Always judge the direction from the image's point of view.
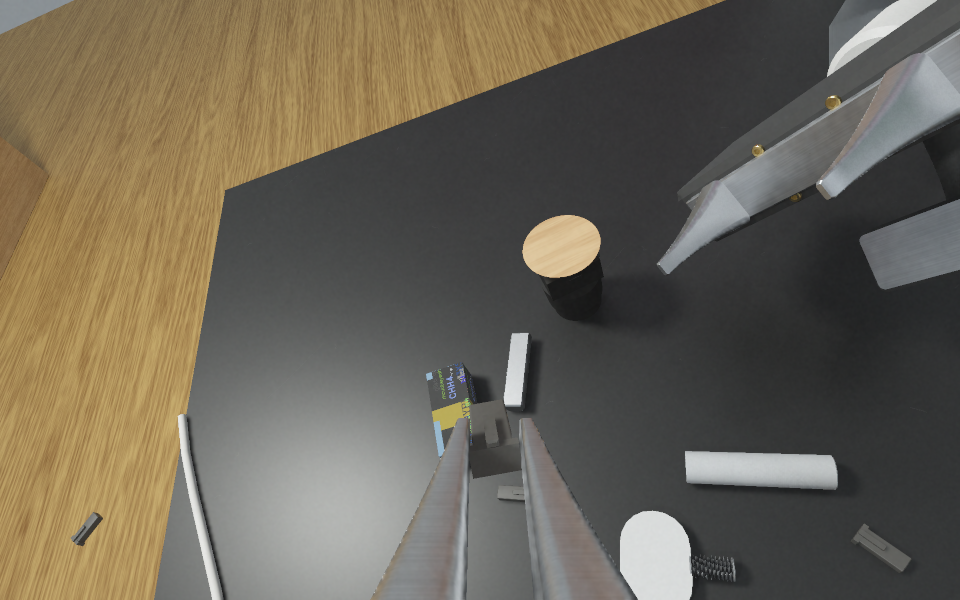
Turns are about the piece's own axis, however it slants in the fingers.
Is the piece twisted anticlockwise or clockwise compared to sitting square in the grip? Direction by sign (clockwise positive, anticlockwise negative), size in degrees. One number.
-9
